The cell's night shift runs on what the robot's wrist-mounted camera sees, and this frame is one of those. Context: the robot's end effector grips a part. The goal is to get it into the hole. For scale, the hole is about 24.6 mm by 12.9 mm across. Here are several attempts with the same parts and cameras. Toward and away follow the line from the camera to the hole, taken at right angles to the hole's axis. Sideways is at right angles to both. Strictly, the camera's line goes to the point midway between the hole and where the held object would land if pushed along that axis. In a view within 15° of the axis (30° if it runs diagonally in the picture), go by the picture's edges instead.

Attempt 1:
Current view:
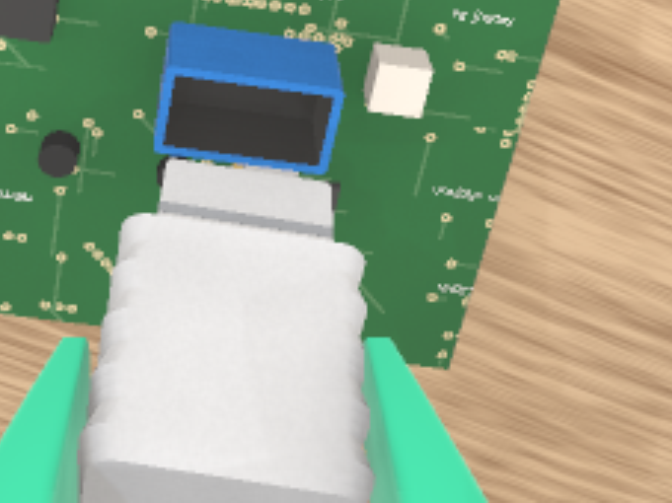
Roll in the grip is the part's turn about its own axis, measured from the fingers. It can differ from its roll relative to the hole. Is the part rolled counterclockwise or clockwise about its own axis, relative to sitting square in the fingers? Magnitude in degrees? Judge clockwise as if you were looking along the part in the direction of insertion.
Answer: Clockwise, 7°

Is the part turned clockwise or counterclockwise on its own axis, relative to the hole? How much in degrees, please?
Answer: Counterclockwise, 1°

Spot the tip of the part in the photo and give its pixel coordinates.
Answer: [243, 196]

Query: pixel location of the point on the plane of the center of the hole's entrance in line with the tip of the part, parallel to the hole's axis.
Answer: [242, 145]

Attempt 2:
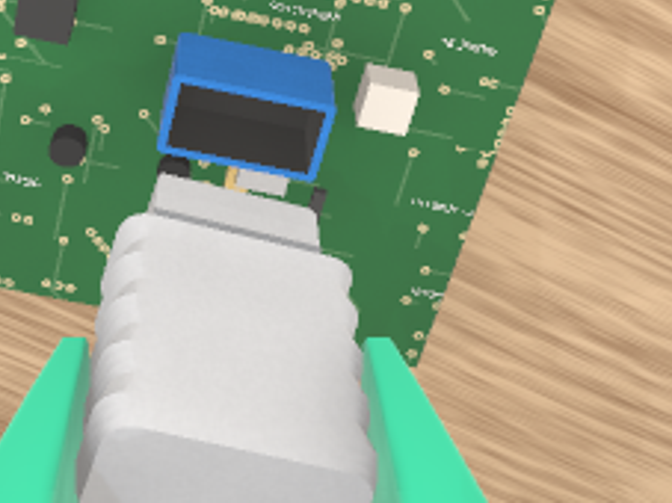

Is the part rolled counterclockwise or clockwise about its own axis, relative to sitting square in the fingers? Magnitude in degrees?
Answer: Clockwise, 16°

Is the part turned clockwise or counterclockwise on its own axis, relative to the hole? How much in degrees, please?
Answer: Clockwise, 4°

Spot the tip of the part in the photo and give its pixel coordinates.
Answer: [226, 221]

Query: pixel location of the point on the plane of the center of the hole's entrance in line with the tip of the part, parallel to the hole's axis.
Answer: [229, 126]

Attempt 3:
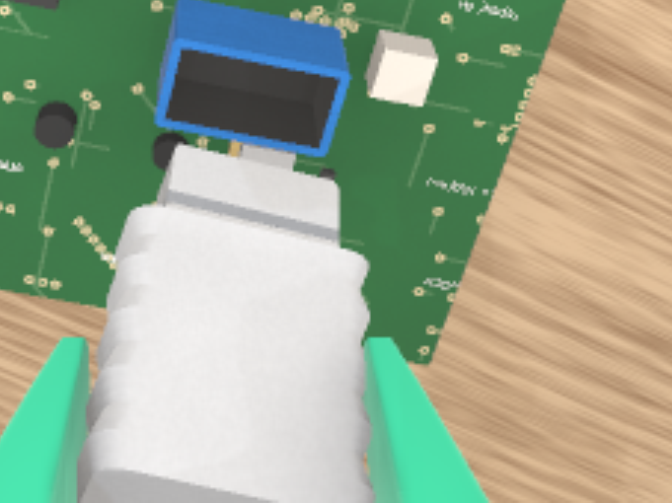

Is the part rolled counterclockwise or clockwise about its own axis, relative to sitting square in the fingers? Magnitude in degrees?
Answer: Clockwise, 15°

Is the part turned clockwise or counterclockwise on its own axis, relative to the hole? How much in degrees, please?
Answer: Clockwise, 2°

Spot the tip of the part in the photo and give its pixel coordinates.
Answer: [246, 185]

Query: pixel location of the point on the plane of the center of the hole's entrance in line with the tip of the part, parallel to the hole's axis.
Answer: [244, 131]

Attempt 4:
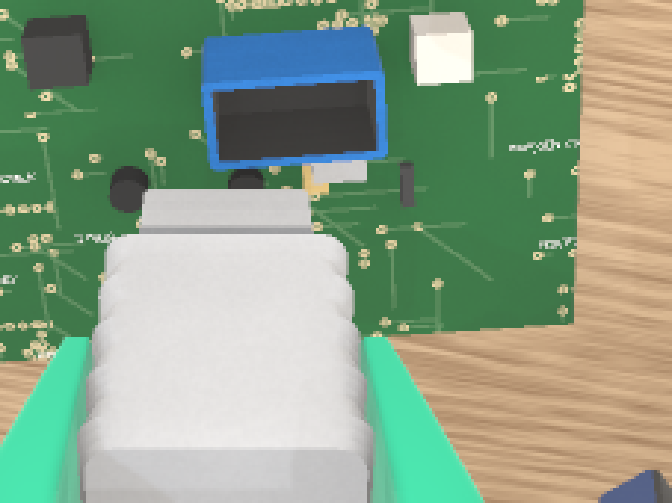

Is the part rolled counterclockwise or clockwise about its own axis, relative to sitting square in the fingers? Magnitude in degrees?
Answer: 0°

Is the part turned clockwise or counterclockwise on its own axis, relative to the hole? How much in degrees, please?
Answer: Clockwise, 5°

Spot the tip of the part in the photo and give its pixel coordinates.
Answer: [226, 221]

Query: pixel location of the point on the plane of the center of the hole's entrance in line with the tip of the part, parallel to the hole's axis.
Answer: [226, 175]

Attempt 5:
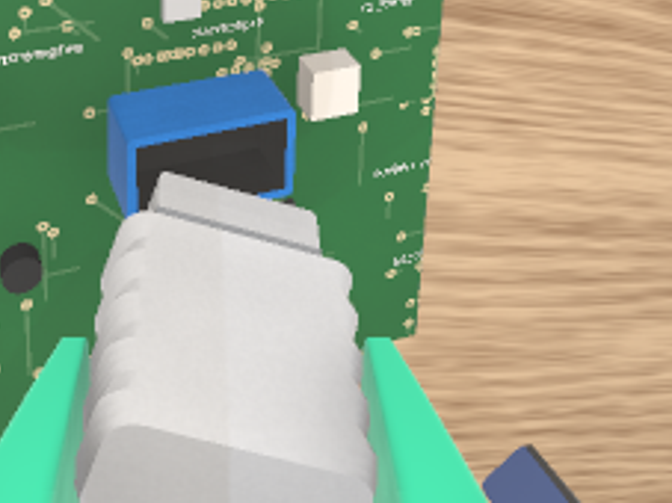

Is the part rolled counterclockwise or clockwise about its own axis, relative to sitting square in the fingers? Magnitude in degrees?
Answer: Clockwise, 18°

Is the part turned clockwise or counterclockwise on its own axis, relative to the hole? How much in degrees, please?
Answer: Clockwise, 17°

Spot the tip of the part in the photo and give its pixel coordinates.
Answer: [226, 221]

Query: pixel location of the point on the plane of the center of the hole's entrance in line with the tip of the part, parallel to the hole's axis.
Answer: [203, 179]

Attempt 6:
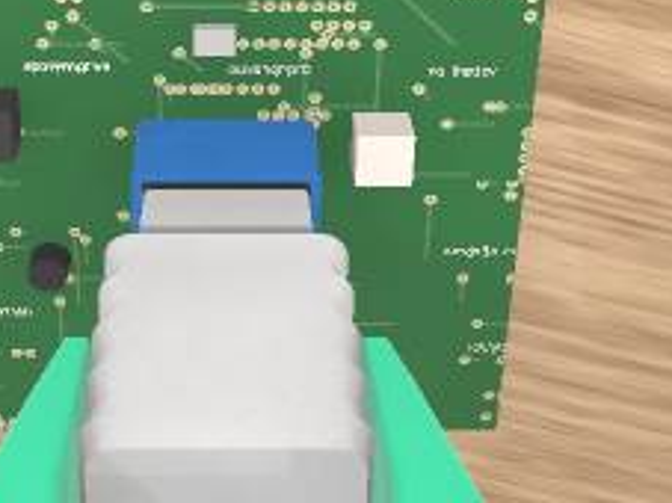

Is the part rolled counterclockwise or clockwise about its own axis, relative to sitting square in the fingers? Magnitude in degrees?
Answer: 0°

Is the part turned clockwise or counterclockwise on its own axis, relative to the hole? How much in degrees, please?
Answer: 0°

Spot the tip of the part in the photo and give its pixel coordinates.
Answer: [226, 221]

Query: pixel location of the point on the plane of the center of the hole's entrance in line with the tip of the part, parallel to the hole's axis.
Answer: [226, 218]

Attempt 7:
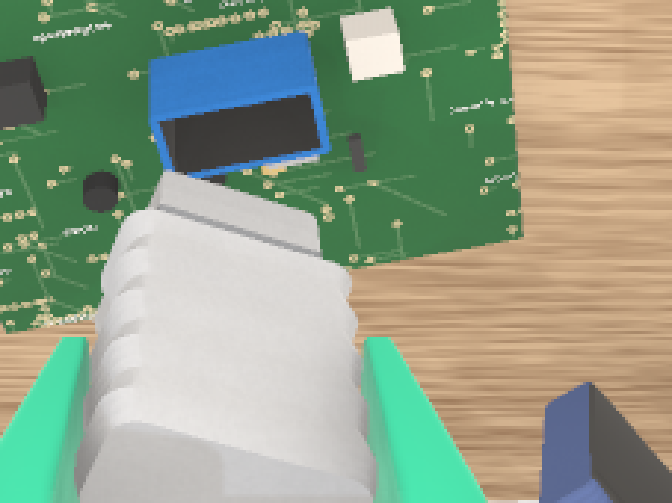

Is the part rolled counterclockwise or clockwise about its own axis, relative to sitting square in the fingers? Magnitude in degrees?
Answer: Clockwise, 20°

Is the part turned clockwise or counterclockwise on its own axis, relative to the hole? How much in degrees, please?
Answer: Clockwise, 32°

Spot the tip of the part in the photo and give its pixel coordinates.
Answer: [226, 221]

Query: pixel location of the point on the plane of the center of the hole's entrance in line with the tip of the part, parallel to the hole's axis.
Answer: [218, 129]

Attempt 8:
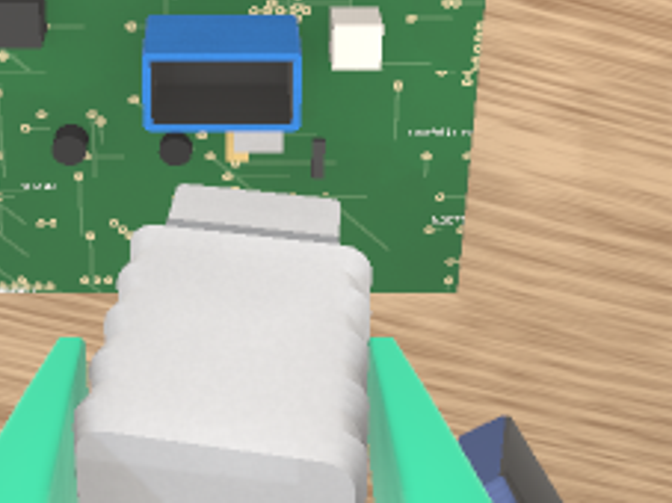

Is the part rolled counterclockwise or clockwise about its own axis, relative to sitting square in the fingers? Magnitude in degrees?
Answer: 0°

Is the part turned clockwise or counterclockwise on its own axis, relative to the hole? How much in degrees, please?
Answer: 0°

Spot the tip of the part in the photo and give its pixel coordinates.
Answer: [258, 223]

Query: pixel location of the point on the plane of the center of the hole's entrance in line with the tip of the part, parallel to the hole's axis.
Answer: [253, 100]
